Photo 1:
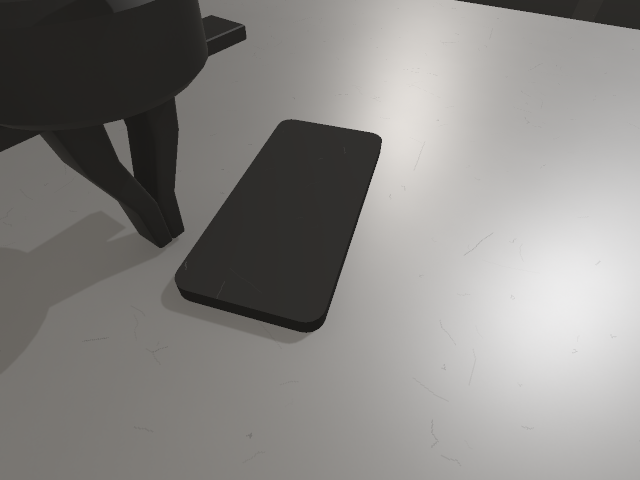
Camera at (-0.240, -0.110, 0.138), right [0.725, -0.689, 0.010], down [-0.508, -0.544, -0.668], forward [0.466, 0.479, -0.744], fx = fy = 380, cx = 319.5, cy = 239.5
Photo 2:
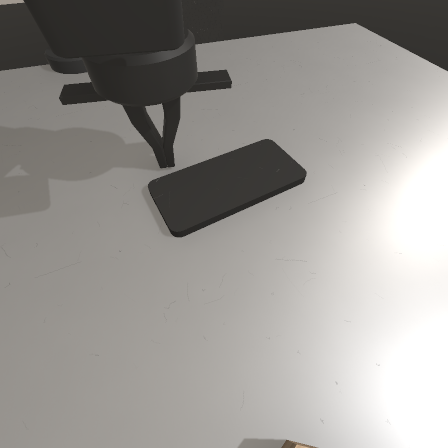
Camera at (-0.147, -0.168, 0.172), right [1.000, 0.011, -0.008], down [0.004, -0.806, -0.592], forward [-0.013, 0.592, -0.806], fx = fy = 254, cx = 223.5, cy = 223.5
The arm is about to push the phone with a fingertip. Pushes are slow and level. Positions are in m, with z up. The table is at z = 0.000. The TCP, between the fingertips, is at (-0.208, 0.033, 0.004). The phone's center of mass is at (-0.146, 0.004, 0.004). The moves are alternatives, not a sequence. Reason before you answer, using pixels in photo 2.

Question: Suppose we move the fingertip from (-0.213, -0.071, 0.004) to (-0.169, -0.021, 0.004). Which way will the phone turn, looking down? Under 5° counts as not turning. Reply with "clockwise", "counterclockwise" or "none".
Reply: Center of mass: (228, 181)
Path: (141, 251) to (202, 202)
The line of the push goes through the center of mass.
That leaves almost no lever to turn it.
Answer: none

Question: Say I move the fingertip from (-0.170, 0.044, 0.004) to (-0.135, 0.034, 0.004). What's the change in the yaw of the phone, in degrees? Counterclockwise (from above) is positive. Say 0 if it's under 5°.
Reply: Center of mass: (228, 181)
Path: (205, 154) to (240, 160)
Looking along the push, its line passes 0.031 m left of the center of mass.
Pushing on the left turns it clockwise.
Answer: -18

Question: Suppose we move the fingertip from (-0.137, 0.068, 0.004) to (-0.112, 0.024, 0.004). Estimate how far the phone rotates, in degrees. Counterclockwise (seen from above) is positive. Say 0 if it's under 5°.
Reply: Center of mass: (228, 181)
Path: (237, 140) to (264, 167)
Looking along the push, its line passes 0.040 m left of the center of mass.
Pushing on the left turns it clockwise.
Answer: -26

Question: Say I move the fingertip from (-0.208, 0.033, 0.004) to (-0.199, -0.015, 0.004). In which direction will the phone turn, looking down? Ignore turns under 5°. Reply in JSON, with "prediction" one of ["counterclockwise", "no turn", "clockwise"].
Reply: Center of mass: (228, 181)
Path: (167, 161) to (169, 197)
Looking along the push, its line passes 0.055 m right of the center of mass.
Pushing on the right turns it counterclockwise.
Answer: {"prediction": "counterclockwise"}

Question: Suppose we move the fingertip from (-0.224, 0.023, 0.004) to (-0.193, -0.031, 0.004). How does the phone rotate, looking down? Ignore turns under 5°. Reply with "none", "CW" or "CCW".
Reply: Center of mass: (228, 181)
Path: (149, 167) to (174, 211)
Looking along the push, its line passes 0.058 m right of the center of mass.
Pushing on the right turns it counterclockwise.
Answer: CCW

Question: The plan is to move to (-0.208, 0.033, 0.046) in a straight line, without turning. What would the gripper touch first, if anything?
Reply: Path of the gripper's tip: (167, 161) to (157, 123)
Height above the table: 0.004 m to 0.046 m
Nothing is in the way.
Answer: Nothing
